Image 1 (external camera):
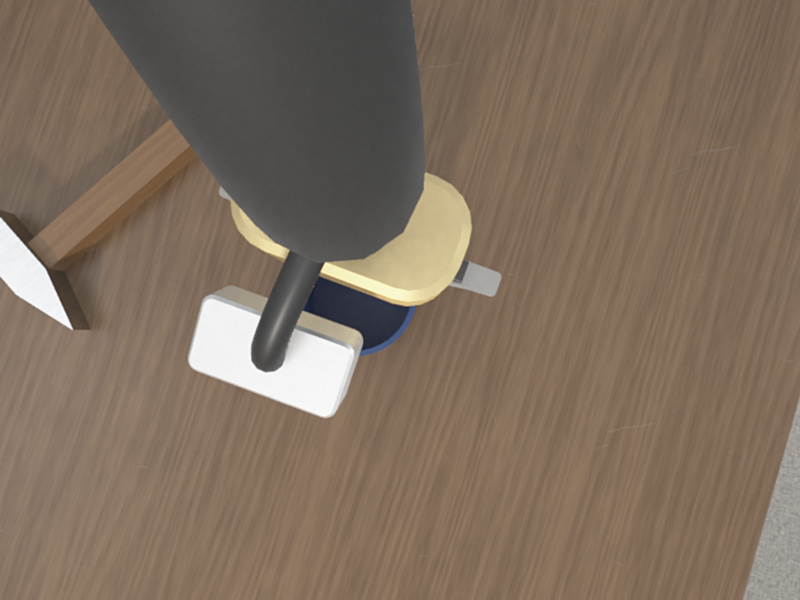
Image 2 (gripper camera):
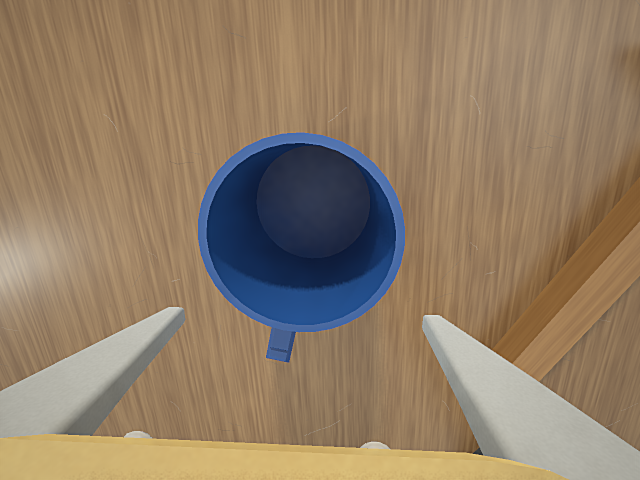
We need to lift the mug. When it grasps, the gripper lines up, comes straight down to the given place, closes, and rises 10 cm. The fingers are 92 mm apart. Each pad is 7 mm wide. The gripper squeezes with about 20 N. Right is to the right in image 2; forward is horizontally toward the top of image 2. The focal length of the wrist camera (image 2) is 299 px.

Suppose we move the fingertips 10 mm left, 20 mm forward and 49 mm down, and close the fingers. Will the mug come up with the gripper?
No

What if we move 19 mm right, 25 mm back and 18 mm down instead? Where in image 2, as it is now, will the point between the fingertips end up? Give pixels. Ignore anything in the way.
(348, 345)
